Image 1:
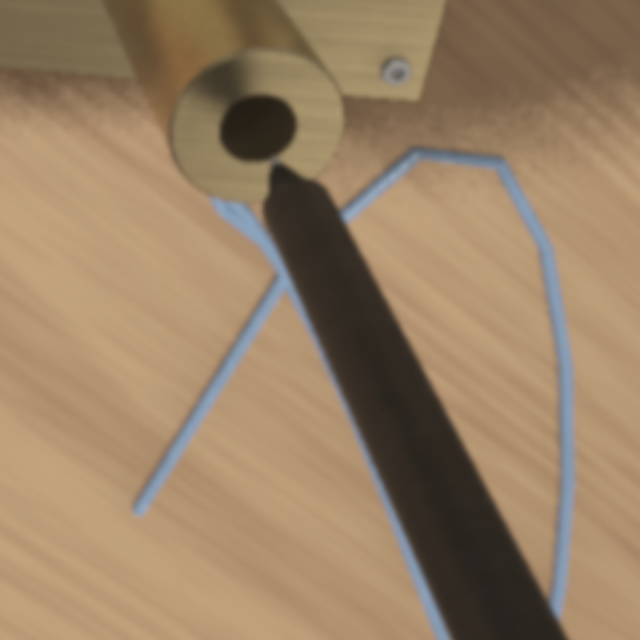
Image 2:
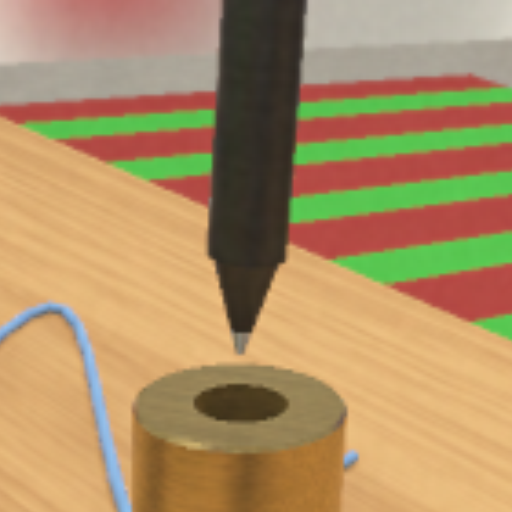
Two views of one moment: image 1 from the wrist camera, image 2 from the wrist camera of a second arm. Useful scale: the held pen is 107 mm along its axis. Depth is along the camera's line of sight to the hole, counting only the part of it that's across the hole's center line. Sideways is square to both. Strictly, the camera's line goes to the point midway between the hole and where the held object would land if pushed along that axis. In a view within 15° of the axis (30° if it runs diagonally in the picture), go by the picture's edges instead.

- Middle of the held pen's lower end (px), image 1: [273, 159]
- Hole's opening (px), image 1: [258, 128]
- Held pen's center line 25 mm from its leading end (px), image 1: [342, 301]
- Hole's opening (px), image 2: [241, 402]
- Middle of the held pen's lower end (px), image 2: [239, 353]
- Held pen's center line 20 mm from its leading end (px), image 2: [254, 139]
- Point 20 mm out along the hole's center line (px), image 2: [247, 192]
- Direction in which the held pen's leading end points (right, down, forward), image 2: [-0.13, 0.94, 0.32]
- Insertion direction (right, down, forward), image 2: [-0.09, 0.94, 0.34]
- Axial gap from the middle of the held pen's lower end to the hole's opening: 4 mm
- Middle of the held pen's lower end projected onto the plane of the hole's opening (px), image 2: [238, 396]
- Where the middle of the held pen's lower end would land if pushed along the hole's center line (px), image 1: [262, 139]
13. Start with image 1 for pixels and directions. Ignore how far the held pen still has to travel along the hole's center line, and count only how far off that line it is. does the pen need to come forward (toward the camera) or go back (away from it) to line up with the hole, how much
forward, 1 mm
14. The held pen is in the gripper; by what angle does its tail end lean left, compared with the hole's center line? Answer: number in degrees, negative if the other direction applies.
2.1
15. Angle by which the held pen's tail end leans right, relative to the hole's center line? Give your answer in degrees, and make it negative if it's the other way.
-2.1
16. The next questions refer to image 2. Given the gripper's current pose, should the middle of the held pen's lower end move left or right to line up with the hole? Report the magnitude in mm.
0 mm
